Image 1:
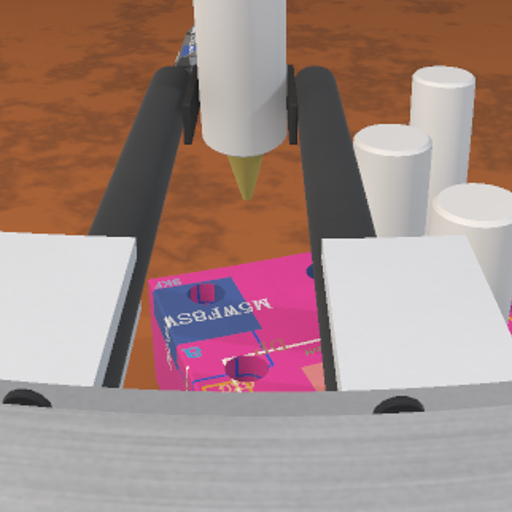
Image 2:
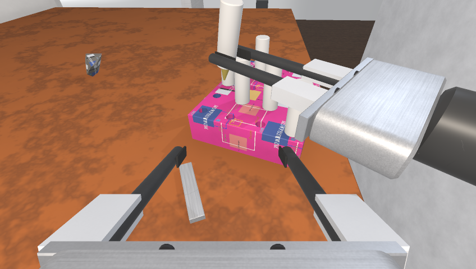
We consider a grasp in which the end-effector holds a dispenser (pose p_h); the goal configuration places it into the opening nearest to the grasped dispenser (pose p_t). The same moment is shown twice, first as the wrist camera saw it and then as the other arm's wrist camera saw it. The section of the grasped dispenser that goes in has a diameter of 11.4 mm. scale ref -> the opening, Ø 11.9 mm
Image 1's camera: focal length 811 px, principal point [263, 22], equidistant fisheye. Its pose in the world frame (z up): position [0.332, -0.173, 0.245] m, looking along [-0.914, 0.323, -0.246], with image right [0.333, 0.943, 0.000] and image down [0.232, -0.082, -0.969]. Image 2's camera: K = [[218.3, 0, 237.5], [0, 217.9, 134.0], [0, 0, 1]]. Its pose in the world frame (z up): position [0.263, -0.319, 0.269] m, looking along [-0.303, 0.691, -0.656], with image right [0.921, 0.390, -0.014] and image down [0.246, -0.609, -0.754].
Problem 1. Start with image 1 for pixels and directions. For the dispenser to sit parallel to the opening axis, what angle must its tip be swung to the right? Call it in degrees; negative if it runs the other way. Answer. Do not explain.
-1

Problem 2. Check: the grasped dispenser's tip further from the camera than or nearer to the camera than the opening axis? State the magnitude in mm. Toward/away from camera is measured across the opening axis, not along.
Further, 8 mm

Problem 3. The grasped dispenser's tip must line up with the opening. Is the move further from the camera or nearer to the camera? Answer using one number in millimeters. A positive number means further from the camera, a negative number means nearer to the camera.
-8

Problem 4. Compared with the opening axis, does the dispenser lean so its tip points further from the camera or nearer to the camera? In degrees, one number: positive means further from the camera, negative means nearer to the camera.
12
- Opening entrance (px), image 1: [246, 368]
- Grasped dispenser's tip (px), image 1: [247, 197]
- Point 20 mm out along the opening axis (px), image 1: [245, 308]
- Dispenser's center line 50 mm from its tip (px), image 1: [240, 18]
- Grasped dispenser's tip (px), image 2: [224, 79]
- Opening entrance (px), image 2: [230, 117]
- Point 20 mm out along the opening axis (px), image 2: [229, 103]
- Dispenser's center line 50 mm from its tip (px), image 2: [228, 36]
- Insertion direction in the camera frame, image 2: [0.01, 0.75, 0.66]
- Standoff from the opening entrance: 48 mm
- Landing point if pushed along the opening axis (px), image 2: [226, 114]
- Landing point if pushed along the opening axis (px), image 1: [248, 351]

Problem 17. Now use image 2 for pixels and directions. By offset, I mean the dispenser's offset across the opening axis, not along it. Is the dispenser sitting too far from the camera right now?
Yes

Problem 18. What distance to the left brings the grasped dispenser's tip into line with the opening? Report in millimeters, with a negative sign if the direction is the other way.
-5

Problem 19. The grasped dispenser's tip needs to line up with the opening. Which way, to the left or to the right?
Right
